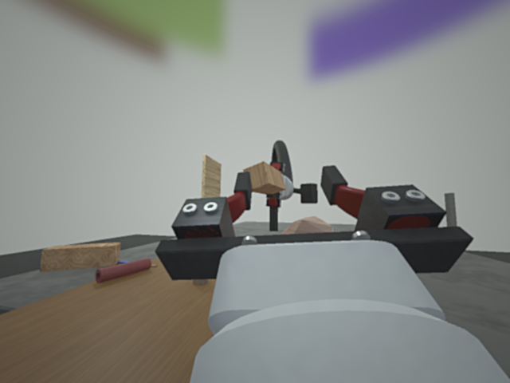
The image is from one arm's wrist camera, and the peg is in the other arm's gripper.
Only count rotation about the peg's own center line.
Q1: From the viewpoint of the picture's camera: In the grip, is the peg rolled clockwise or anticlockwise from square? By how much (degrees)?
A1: Anticlockwise, 23 deg

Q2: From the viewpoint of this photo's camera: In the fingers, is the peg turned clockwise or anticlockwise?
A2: Anticlockwise

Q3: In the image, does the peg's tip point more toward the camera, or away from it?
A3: Toward
